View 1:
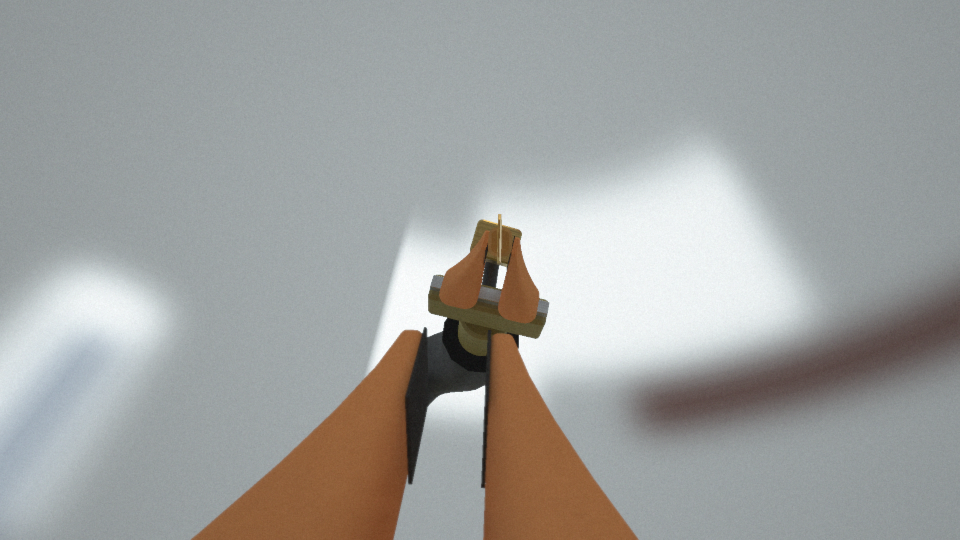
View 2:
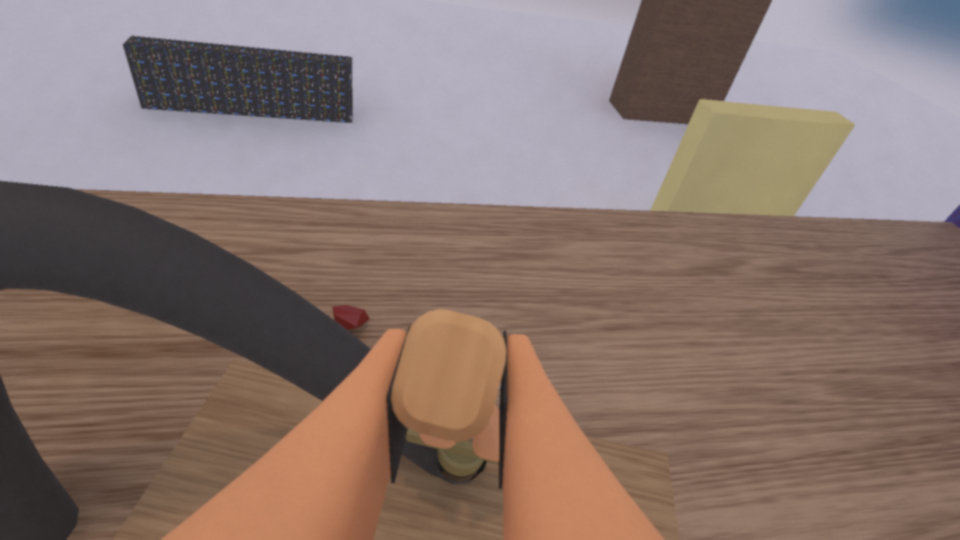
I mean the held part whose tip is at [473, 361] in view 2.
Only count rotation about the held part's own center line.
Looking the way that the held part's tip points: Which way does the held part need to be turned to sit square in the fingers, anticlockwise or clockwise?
anticlockwise
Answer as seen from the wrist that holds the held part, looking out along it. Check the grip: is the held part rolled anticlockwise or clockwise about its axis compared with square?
clockwise
